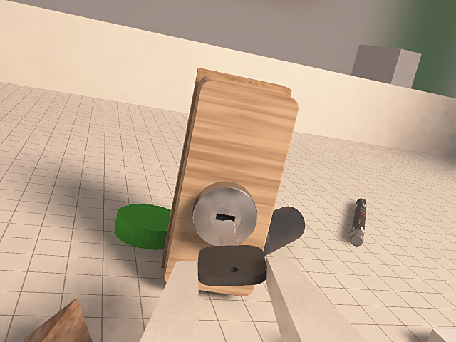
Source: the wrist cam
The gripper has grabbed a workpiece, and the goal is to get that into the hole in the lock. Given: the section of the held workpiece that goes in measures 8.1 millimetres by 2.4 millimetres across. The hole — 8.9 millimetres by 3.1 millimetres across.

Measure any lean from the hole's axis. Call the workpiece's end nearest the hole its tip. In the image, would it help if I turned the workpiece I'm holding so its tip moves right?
No
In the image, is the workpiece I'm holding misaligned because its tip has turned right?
Yes
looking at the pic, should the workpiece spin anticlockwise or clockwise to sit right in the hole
clockwise
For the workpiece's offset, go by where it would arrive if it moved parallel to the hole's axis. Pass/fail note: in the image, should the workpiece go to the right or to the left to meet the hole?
To the left
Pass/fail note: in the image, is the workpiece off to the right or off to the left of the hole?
Off to the right
